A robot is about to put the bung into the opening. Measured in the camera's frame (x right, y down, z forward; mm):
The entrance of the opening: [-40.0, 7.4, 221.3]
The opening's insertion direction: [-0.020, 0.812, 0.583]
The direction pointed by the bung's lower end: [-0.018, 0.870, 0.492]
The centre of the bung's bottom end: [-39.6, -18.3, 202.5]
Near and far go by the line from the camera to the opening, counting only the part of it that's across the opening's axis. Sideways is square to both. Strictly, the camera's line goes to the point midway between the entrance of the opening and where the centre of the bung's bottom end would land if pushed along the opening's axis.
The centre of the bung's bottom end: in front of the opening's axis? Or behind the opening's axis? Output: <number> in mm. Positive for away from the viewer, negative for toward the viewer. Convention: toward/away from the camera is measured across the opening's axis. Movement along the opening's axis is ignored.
-0.3
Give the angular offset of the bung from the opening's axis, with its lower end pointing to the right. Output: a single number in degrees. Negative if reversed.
-1
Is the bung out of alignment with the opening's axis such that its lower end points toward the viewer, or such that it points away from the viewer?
Toward
